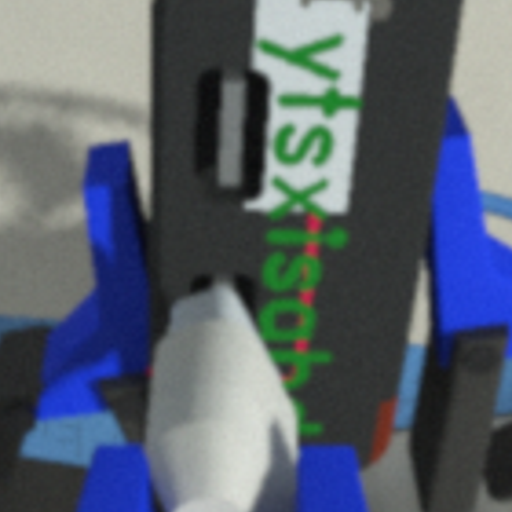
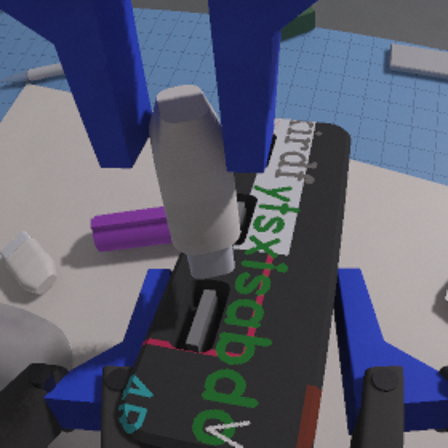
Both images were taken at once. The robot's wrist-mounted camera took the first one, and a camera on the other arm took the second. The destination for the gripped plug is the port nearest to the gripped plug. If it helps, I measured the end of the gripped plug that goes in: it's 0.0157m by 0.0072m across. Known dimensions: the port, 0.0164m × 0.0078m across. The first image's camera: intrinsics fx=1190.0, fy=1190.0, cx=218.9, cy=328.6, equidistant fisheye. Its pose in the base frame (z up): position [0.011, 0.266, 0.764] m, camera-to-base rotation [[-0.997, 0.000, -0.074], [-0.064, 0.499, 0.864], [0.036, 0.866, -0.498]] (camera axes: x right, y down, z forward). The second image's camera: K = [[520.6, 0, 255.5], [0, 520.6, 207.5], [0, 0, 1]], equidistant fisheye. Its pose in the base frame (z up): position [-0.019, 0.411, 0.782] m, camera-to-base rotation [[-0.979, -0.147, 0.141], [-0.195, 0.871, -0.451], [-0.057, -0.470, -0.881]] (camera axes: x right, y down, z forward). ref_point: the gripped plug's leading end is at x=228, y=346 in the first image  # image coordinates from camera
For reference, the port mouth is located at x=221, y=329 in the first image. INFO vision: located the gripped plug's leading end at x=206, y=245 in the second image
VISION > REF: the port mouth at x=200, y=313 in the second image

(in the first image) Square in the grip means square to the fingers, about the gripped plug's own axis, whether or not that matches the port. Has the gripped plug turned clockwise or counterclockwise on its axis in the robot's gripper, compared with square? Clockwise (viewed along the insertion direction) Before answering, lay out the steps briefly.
Across its tip, its midline runs from x=198, y=356 to x=259, y=337
Square in the fingers, that would run from x=195, y=346 to x=261, y=347
So it's rolled about 23° counterclockwise
Final answer: Counterclockwise
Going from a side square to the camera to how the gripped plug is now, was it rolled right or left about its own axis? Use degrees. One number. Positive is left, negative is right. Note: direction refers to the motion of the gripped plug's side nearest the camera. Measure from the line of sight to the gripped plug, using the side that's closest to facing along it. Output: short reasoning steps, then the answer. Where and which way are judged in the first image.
Across its tip, its midline runs from x=198, y=356 to x=259, y=337
Square to the camera, that would run from x=195, y=345 to x=261, y=348
So it's rolled about 25° left
Final answer: 25
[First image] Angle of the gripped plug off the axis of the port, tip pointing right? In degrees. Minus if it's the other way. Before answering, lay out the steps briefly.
Tip at x=228, y=346
20 mm back along its center line: x=223, y=480
If it were straight, that would be at x=233, y=480
The difference has a component of 9.8 px left
At about 10.52 px/mm, that's 9.8 / 10.52 = 0.9 mm
Its rear end leans asin(0.9 / 20) = 3° that way, so its tip points right
Final answer: 3
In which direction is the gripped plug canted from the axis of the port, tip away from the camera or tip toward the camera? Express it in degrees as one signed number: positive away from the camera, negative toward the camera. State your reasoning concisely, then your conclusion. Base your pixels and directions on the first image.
If it were straight, the gripped plug would be seen about 40° from end-on
It's seen about 39° from end-on
Its rear end leans 40 - 39 = 1° toward the camera, so its tip points away from the camera
Final answer: 1
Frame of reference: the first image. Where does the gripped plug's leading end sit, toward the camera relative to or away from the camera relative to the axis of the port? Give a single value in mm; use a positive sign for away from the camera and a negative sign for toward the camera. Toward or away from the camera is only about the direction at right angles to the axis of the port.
-6.4
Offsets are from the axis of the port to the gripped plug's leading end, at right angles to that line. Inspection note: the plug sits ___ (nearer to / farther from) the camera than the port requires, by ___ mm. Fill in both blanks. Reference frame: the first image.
Nearer to, 6.4 mm
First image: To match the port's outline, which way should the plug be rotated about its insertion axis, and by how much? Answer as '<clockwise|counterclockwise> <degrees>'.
clockwise 26
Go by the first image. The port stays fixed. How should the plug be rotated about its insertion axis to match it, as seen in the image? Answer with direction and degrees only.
clockwise 26 degrees
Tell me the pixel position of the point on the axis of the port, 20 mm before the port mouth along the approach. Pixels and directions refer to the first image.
x=225, y=448
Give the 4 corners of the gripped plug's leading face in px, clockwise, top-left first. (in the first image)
x=167, y=303, x=230, y=282, x=286, y=388, x=227, y=406
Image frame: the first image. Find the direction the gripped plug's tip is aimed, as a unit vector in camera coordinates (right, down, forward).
[0.03, -0.62, 0.78]
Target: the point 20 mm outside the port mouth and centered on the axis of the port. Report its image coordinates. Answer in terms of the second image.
x=187, y=231
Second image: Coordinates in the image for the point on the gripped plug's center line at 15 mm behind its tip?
x=193, y=174
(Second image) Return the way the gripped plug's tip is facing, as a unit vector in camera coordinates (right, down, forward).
[0.07, 0.76, 0.64]
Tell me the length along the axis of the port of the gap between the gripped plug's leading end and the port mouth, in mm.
10.9
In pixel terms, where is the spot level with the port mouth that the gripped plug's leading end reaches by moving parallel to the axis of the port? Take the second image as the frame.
x=211, y=286
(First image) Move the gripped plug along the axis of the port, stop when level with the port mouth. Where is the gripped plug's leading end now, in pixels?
x=226, y=286
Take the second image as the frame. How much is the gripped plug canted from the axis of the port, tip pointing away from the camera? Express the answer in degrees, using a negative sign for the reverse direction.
-1
